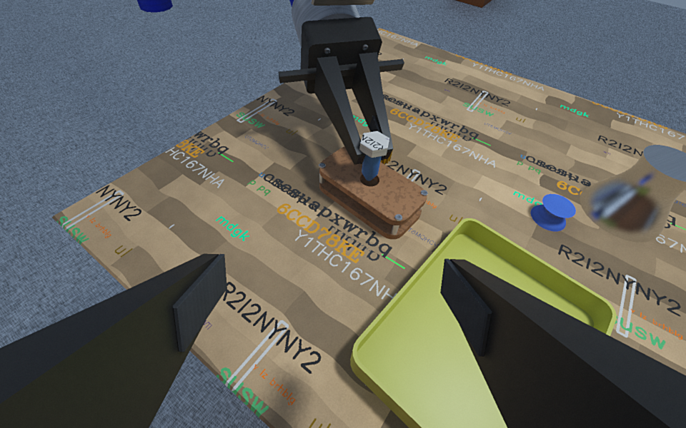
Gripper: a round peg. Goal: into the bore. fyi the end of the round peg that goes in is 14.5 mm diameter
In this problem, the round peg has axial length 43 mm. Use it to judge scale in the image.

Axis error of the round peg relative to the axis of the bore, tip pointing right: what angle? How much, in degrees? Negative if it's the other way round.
0
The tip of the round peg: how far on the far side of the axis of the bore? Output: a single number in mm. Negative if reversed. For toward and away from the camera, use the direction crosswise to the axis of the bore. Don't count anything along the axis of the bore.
-0.8
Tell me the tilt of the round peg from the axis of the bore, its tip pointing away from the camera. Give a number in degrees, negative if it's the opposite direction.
0
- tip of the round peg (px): [368, 178]
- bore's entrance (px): [369, 179]
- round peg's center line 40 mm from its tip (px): [374, 143]
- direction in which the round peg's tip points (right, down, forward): [-0.06, 0.62, 0.78]
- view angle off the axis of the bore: 46 deg
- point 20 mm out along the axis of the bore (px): [372, 162]
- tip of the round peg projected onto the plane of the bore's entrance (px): [368, 179]
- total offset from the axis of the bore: 1.3 mm
